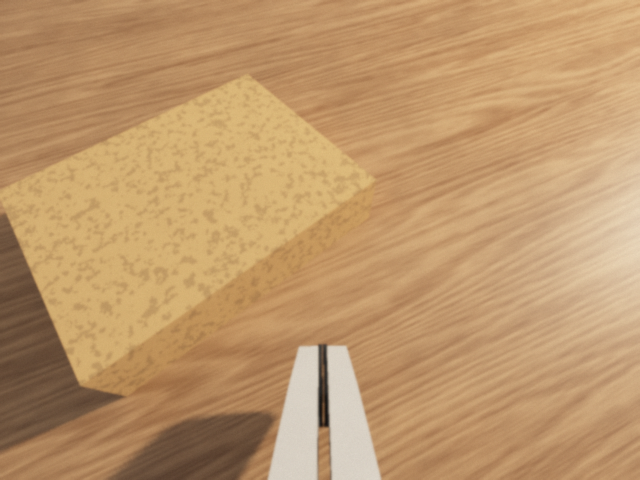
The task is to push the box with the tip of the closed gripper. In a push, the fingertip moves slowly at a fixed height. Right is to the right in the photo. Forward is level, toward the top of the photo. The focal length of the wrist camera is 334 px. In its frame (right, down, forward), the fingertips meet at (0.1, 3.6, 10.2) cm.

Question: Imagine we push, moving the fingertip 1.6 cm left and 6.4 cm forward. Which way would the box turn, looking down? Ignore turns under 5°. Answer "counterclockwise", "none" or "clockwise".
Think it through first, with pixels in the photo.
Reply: The push goes from (322, 358) to (283, 193).
In the photo, it goes mostly up.
The center of mass is at (198, 205). Projected to the push's height, it's at (196, 201).
The push's line passes right of the center of mass.
Pushing up, right of the center of mass, turns it counterclockwise.
Answer: counterclockwise

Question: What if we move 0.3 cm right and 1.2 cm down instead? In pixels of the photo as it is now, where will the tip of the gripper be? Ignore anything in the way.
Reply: (330, 366)

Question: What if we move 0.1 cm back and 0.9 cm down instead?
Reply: (322, 367)

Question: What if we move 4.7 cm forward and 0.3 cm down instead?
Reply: (322, 232)

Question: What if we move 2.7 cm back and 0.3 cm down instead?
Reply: (322, 466)

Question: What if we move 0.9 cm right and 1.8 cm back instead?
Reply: (355, 425)
